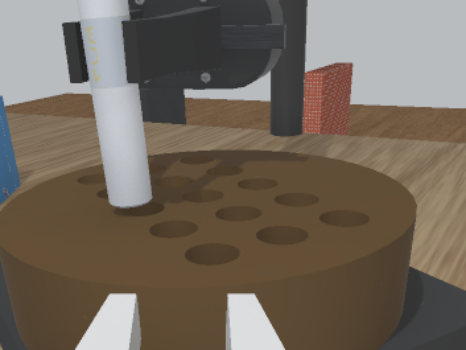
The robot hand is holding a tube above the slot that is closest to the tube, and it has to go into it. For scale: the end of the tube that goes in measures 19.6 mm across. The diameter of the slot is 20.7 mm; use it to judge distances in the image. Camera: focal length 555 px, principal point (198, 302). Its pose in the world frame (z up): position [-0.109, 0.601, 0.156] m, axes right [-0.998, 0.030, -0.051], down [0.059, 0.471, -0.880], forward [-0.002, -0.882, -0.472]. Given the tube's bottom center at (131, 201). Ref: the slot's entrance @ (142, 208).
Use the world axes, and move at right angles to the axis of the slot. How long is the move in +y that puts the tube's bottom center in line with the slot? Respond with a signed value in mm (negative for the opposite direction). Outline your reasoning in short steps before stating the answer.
Move right ≈ 4.9 mm, along [-0.99, -0.10, 0.00]
Move away from the camera ≈ 1.5 mm, along [0.10, -0.99, 0.00]
y: 4.9 × -0.1 + 1.5 × -0.99 = -2.0 mm
So: -2.0
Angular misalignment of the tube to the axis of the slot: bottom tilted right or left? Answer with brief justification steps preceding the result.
Bottom at (131, 201)
50 mm back along its center line: (114, 84)
If it were straight, that would be at (118, 84)
The difference has a component of 3.7 px left
At about 2.43 px/mm, that's 3.7 / 2.43 = 1.5 mm
Its upper end leans asin(1.5 / 50) = 2° that way, so its bottom points right
So: Right
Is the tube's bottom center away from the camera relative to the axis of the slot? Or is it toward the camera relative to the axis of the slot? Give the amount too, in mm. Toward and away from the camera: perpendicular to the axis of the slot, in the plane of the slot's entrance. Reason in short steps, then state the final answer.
Bottom at (131, 201), slot at (142, 208)
Gap along the axis ≈ 4.4 mm
Pushed straight in, it lands at (132, 210)
Its miss has a component of 1.0 px toward the camera
Scale that way ≈ 0.69 px/mm
Offset = 1.0 / 0.69 = 1.4 mm
So: Toward, 1.4 mm
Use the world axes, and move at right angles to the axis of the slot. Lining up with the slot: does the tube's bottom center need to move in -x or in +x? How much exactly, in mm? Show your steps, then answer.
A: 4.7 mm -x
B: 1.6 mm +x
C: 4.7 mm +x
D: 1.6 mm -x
Move right ≈ 4.9 mm, along [-0.99, -0.10, 0.00]
Move away from the camera ≈ 1.5 mm, along [0.10, -0.99, 0.00]
x: 4.9 × -0.99 + 1.5 × 0.1 = -4.7 mm
So: A
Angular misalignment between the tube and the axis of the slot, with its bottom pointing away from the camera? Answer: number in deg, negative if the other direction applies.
-1
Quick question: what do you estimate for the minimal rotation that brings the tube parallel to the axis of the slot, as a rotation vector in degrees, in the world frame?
[-1, -2, 0]
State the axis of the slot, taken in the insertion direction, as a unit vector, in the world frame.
[0.00, 0.00, -1.00]
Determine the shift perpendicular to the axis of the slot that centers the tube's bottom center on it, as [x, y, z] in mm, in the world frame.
[-4.7, -1.9, 0.0]
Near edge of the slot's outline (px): (143, 216)
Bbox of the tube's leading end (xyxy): [111, 195, 150, 207]
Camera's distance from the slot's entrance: 26.1 cm
